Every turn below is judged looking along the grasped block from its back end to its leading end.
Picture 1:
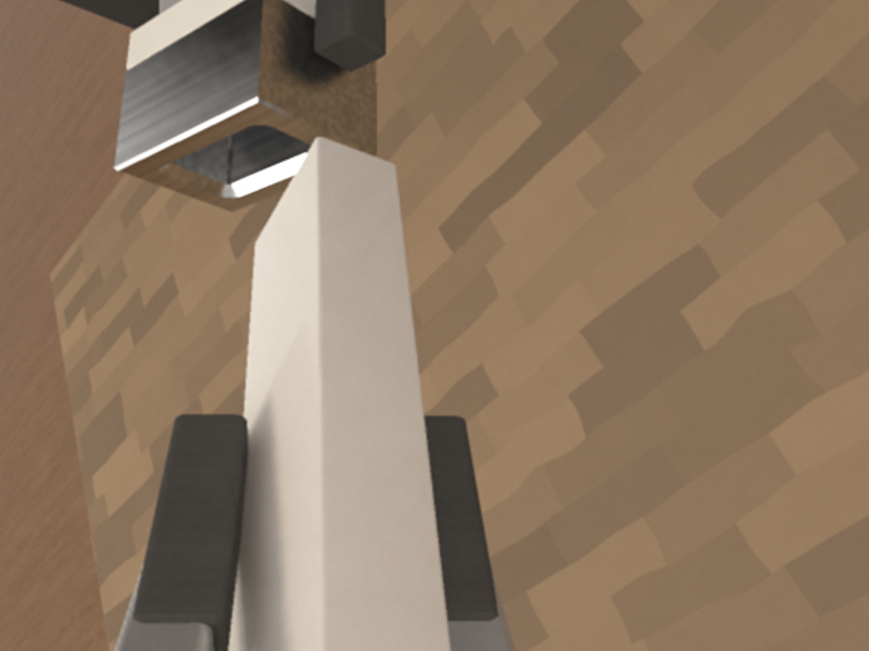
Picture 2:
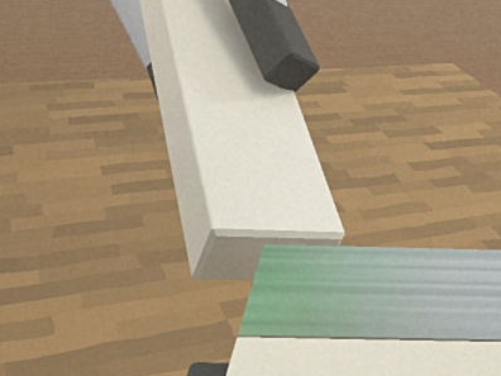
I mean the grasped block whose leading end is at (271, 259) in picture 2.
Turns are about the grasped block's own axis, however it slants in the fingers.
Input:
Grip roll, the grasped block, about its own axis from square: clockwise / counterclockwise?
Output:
Clockwise
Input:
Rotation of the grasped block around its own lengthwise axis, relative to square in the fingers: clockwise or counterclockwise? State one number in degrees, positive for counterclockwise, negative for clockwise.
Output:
-24
